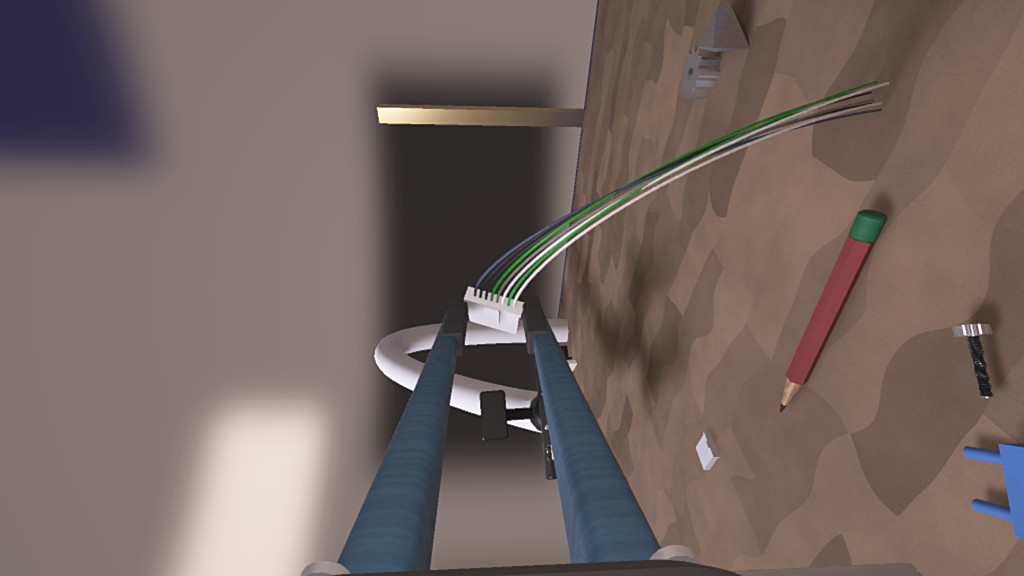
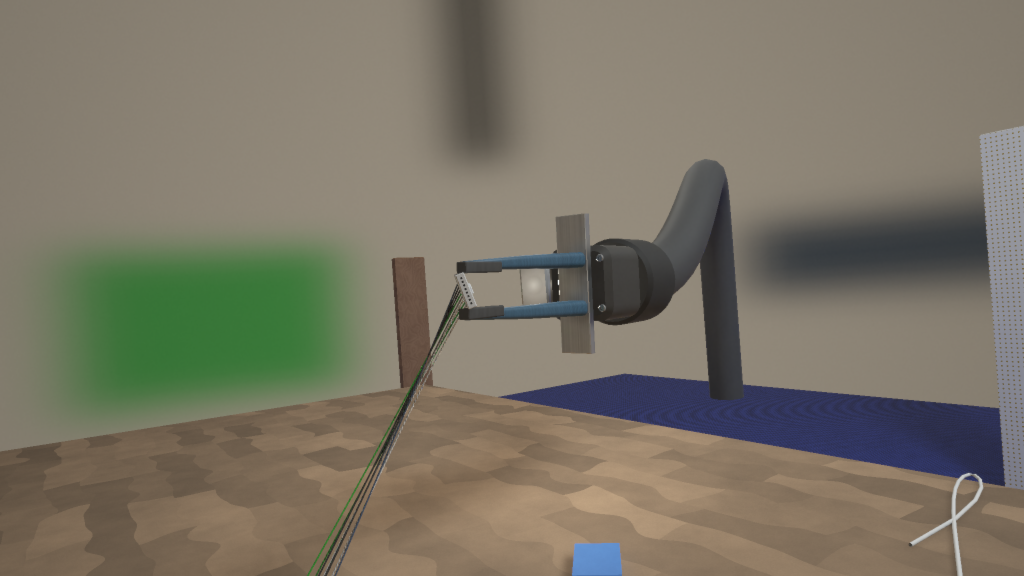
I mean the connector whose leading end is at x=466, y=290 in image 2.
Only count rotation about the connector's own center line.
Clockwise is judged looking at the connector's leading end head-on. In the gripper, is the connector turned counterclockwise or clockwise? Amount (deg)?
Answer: 18.9 deg counterclockwise

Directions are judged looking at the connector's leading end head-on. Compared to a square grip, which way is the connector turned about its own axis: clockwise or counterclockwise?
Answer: Counterclockwise

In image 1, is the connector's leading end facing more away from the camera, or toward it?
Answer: Away

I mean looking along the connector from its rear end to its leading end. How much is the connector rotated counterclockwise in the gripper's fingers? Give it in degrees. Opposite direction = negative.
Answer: -18.9

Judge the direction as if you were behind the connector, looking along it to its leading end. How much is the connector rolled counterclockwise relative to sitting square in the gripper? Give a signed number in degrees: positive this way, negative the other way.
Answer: -18.9
